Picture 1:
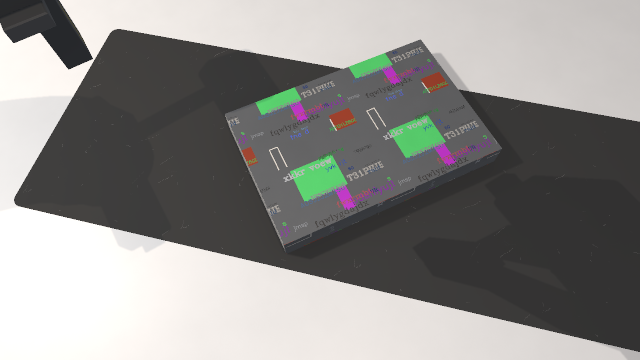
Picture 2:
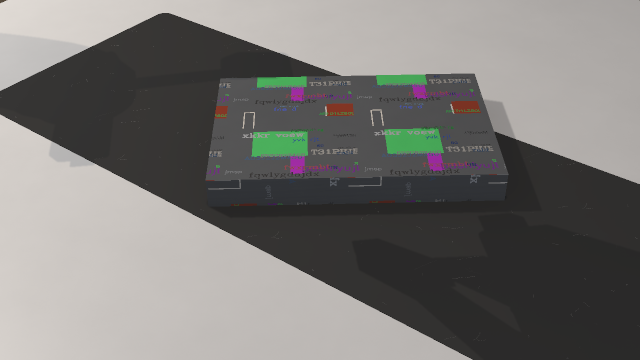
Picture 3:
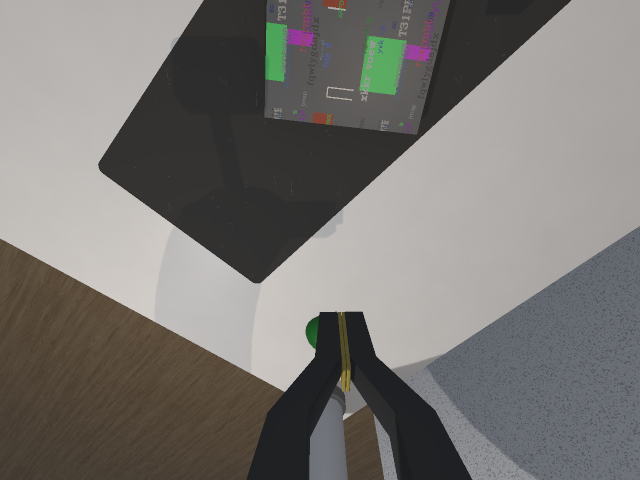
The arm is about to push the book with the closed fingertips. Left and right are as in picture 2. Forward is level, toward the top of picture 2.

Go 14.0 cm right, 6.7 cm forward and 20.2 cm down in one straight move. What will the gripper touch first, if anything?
The book
